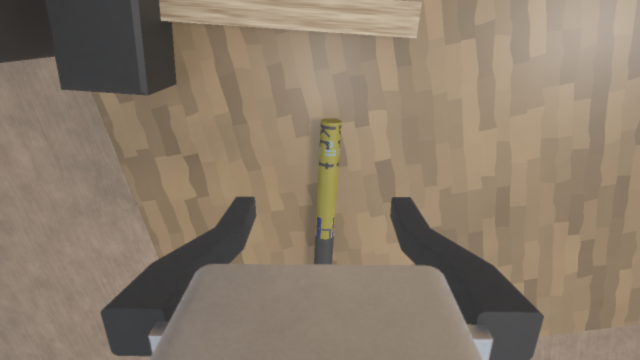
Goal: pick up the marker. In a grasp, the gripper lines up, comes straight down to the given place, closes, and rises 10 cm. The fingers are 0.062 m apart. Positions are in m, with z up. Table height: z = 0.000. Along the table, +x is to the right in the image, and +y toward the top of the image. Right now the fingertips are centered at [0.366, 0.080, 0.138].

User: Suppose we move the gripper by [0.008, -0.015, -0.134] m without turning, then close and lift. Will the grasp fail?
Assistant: No

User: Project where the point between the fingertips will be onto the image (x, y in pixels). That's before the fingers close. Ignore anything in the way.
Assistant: [334, 149]
